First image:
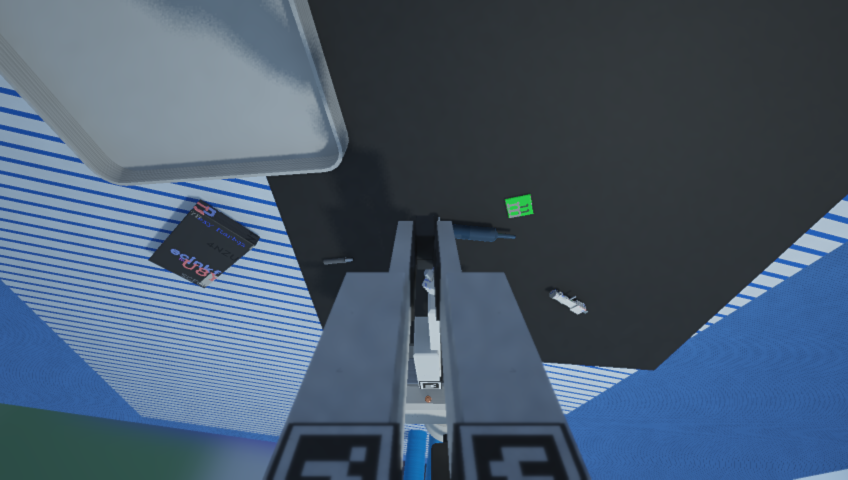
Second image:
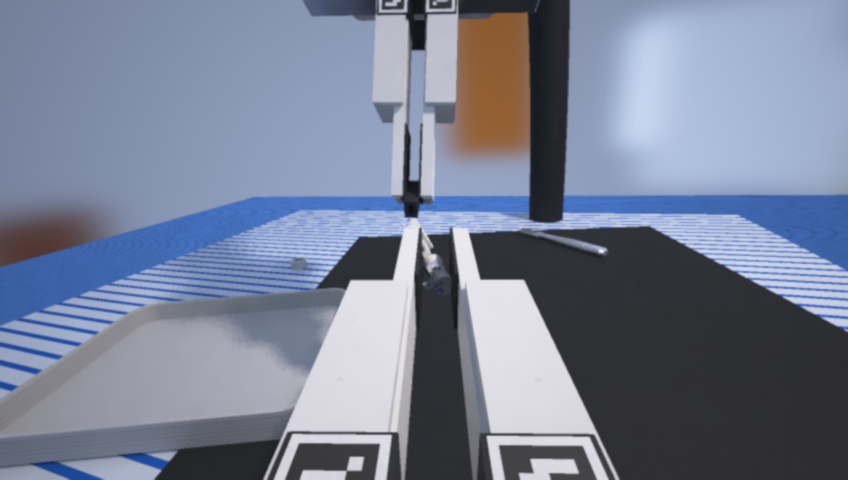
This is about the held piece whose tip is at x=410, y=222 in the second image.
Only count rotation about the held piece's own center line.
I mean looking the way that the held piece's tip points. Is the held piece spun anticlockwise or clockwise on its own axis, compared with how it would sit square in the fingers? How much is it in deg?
25.4° anticlockwise
